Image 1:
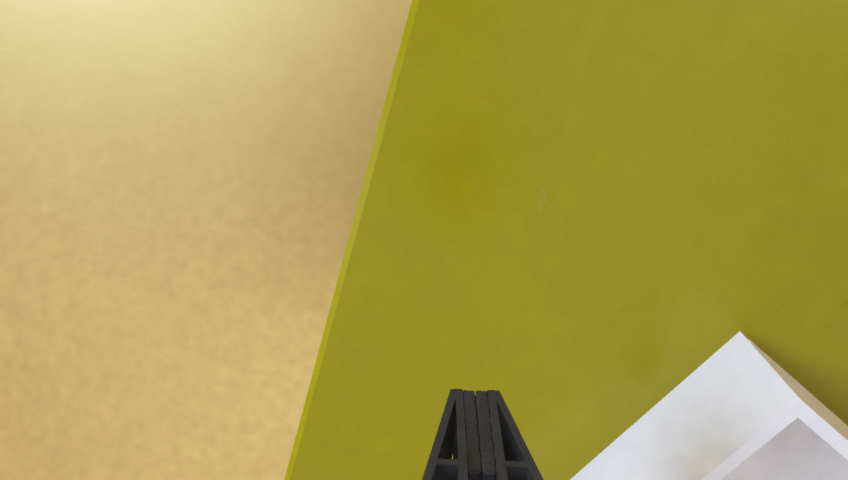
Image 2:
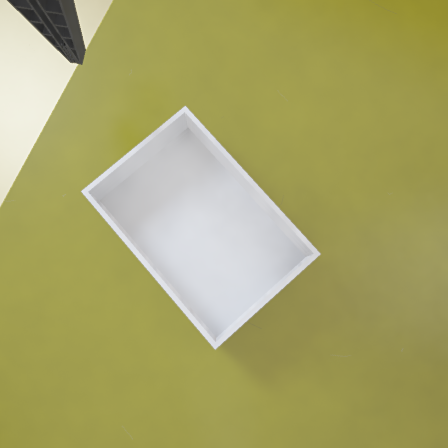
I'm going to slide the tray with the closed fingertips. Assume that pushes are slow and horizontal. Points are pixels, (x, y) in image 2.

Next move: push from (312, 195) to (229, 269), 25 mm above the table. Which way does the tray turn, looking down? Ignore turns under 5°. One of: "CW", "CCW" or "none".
CW
